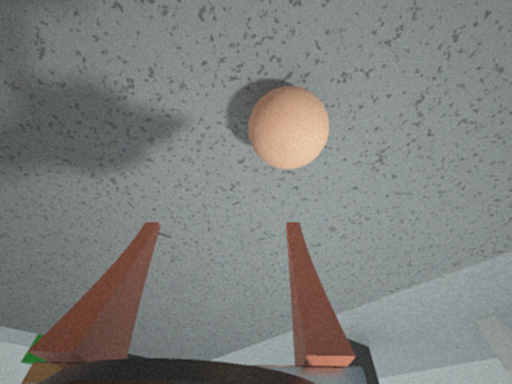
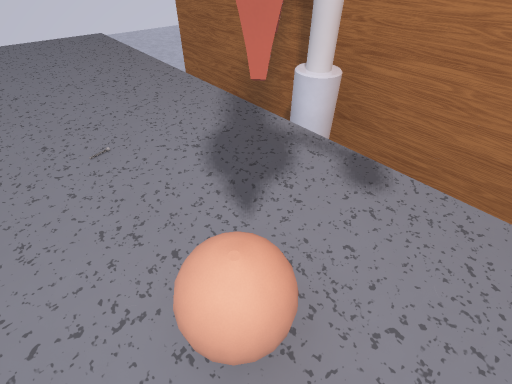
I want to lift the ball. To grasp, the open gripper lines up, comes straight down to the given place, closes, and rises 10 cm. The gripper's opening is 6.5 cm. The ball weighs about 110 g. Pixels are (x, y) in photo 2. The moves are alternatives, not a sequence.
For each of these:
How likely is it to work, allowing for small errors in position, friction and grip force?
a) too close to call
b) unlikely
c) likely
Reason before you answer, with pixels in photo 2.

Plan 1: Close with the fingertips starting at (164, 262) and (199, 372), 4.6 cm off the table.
Way in: clear.
The fingers overlap it by 0.8 cm from their tips.
They meet a corner or a slope.
That's too steep for friction to hold.
Answer: b

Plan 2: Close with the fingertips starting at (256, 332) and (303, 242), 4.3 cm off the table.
Way in: a finger hits the ball at (253, 316).
Answer: b
